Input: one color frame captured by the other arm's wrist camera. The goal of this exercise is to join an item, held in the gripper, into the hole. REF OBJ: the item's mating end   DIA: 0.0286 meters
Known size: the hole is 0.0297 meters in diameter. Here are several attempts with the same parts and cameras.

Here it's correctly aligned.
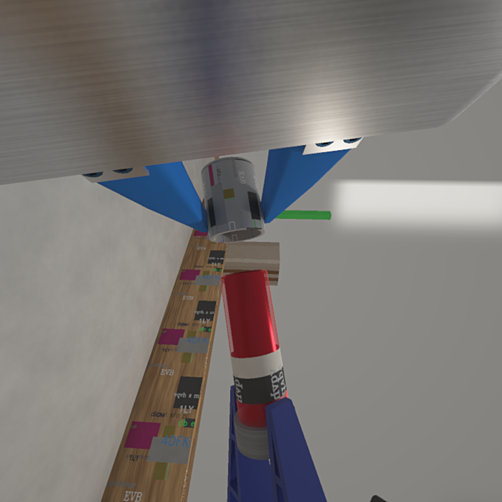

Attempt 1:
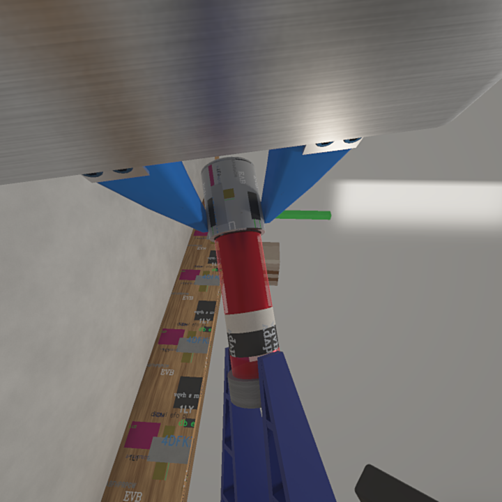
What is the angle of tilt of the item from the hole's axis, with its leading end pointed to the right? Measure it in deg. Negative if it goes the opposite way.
0

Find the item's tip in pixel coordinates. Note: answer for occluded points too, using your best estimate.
[237, 236]

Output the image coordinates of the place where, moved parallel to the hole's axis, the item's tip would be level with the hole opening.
[237, 236]

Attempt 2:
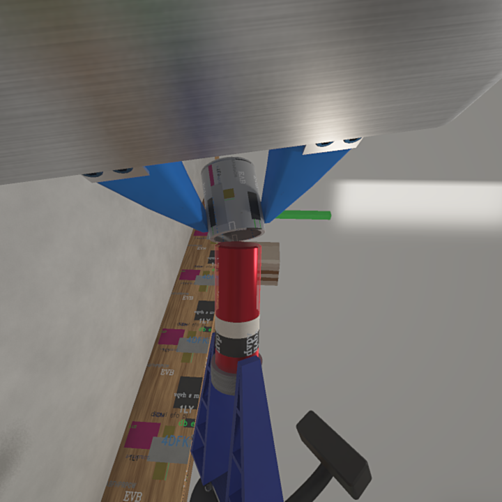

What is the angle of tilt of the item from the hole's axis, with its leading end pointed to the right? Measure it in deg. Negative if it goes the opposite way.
9

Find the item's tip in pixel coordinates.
[238, 243]

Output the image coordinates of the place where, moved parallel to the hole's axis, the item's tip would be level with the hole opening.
[237, 236]

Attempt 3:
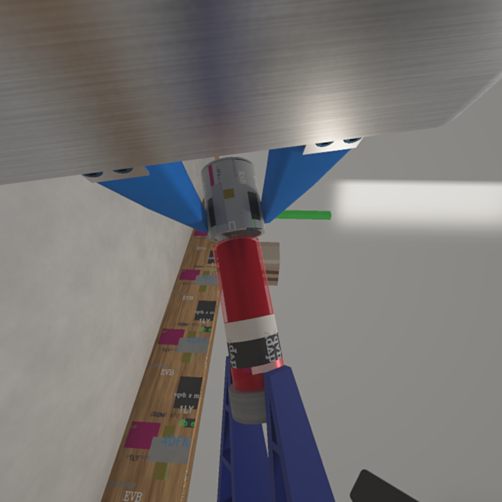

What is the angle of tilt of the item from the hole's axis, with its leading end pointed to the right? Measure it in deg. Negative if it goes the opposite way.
-1

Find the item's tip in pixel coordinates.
[235, 242]

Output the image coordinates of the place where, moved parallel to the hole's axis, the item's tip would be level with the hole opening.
[234, 236]

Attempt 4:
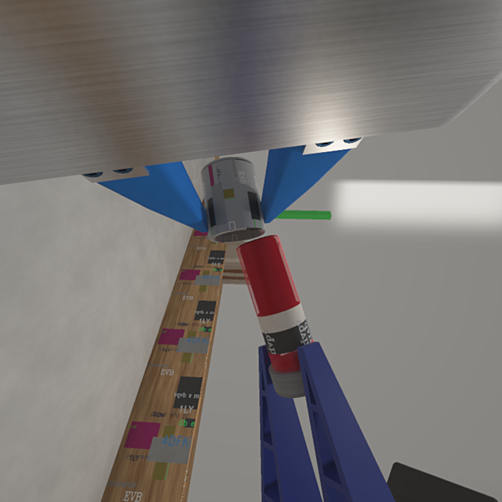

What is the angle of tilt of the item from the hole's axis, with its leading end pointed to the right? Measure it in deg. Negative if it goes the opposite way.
-9

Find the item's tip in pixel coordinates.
[256, 241]

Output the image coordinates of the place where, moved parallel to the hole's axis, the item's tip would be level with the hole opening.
[255, 236]

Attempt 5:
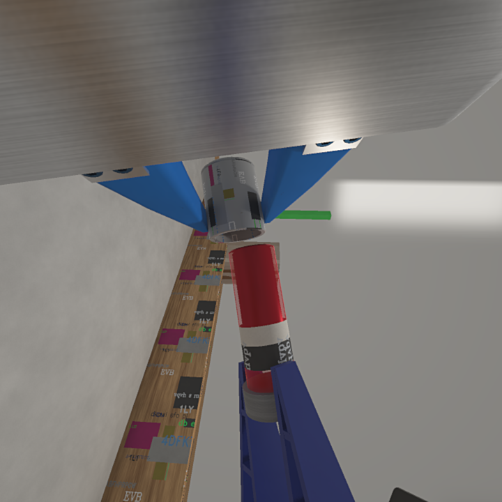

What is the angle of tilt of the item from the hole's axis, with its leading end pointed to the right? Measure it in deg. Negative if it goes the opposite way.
0

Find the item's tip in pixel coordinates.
[251, 248]

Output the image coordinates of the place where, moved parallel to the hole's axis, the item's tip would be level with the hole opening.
[248, 235]

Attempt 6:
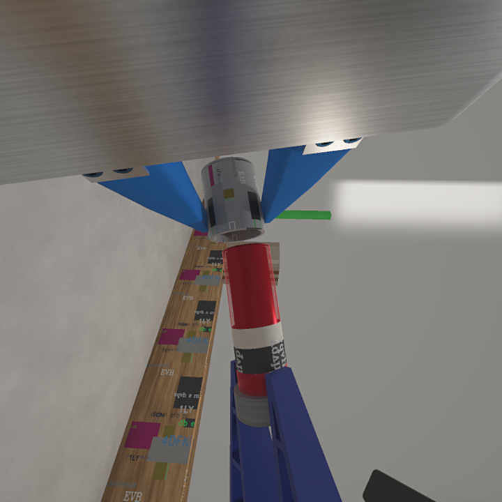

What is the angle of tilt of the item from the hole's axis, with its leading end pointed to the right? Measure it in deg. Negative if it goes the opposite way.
1

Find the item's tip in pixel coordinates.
[245, 247]

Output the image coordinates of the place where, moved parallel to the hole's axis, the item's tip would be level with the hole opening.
[243, 234]

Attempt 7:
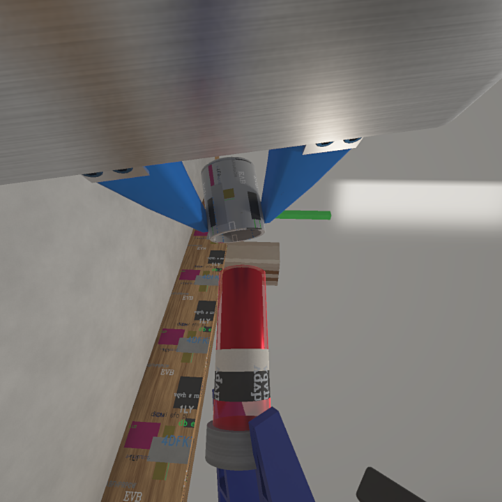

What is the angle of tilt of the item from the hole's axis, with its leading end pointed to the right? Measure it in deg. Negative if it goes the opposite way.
8

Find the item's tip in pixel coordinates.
[242, 272]

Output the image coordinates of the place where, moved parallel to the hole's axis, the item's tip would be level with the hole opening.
[237, 237]
